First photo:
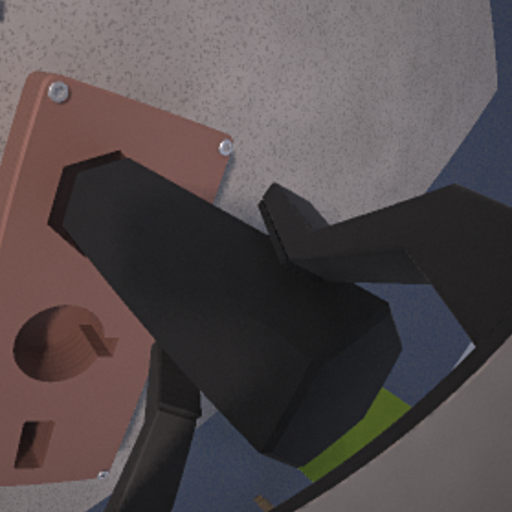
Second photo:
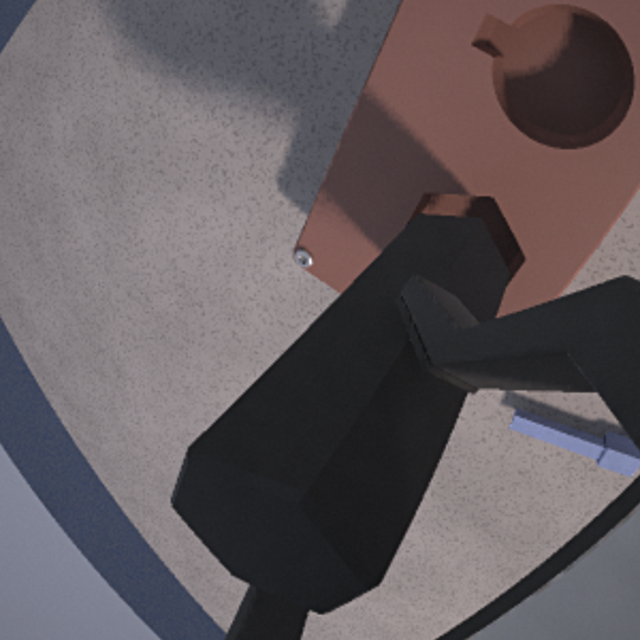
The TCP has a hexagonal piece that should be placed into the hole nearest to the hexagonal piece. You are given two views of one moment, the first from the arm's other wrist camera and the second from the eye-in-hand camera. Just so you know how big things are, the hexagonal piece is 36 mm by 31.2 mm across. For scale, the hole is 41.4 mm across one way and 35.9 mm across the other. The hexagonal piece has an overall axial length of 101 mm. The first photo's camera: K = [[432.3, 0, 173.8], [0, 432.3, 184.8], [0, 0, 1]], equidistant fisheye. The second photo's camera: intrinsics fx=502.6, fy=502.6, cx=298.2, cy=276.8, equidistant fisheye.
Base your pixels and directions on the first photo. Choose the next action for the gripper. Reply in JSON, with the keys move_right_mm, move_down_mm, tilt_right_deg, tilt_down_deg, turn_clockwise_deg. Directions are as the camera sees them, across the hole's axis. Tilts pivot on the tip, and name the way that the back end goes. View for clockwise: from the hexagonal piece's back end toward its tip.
{"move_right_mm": -0.7, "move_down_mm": 1.7, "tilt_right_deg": 0, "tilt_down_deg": 0, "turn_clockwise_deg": 0}
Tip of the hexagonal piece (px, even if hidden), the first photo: (110, 206)
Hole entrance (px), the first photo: (101, 205)
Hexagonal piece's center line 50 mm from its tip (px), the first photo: (188, 272)
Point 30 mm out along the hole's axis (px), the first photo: (138, 238)
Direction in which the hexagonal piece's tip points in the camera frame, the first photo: [-0.50, -0.28, 0.82]
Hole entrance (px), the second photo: (458, 252)
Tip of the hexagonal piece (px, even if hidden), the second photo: (450, 265)
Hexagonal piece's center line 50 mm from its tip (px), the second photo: (391, 359)
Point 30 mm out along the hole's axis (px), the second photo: (431, 296)
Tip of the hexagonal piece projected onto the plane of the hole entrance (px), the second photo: (455, 256)
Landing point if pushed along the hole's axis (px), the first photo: (103, 200)
